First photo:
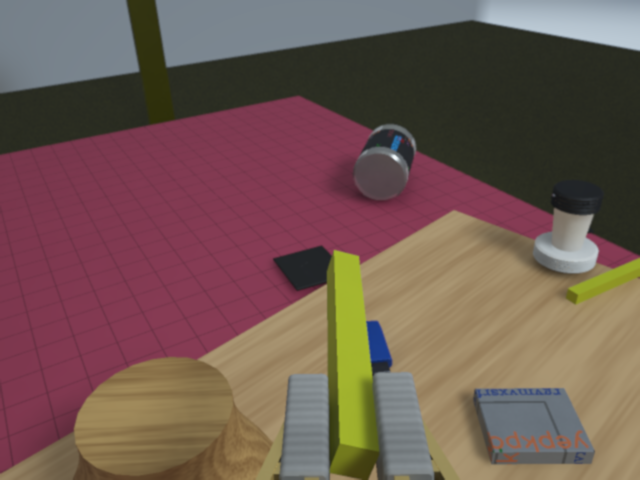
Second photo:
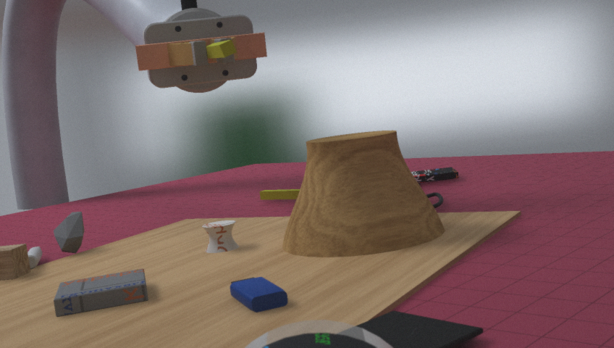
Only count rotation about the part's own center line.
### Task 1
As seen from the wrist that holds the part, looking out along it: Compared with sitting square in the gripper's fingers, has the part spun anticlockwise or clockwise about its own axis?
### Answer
Clockwise
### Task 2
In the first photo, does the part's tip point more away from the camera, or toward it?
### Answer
Away
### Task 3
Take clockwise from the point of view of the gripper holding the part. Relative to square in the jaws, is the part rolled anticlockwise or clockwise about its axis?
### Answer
Clockwise
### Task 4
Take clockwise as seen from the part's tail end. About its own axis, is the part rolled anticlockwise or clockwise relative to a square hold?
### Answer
Clockwise
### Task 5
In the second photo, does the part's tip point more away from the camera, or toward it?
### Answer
Toward
